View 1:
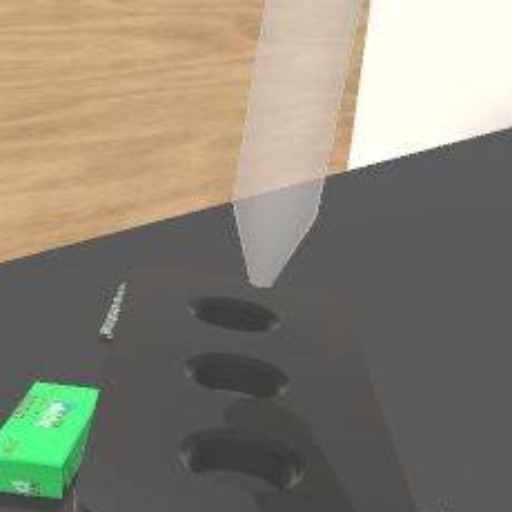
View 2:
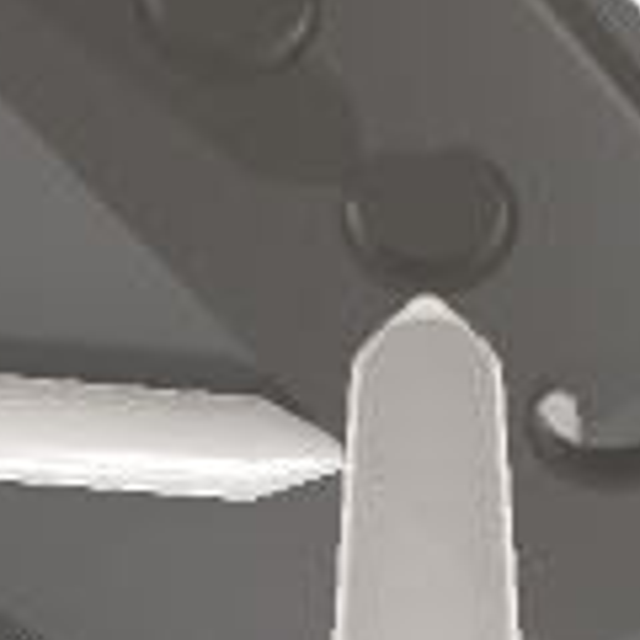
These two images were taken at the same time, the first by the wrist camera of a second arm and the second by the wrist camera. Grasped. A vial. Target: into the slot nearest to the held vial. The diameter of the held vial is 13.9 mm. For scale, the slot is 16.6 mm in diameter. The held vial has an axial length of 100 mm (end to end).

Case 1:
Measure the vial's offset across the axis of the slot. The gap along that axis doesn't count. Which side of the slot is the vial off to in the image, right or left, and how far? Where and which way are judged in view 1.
Right, 1.0 mm
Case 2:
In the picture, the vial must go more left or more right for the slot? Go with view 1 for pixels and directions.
More left
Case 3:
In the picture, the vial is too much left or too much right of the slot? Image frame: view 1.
Too much right
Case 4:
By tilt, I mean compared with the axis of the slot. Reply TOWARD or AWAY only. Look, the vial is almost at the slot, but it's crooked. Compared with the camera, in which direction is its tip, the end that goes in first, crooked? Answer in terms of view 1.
TOWARD
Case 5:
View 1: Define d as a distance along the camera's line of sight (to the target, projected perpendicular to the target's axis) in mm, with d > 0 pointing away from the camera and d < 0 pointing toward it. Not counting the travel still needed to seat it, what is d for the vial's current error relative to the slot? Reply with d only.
1.7
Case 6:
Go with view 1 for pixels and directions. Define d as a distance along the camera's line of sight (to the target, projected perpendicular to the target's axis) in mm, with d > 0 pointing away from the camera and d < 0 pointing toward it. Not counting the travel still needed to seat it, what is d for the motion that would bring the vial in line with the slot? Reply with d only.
-1.7
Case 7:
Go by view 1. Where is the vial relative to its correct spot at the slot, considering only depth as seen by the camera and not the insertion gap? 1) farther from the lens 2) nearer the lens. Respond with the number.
1
